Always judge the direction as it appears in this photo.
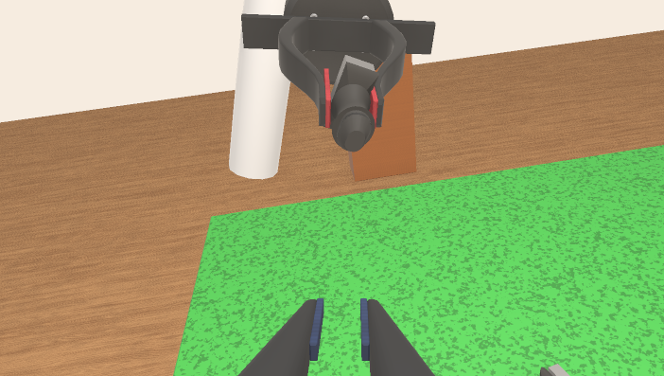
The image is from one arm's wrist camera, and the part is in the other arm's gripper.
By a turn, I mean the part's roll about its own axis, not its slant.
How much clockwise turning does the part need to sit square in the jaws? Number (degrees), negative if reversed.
-17
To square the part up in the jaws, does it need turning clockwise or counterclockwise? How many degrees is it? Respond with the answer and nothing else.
counterclockwise, 17°
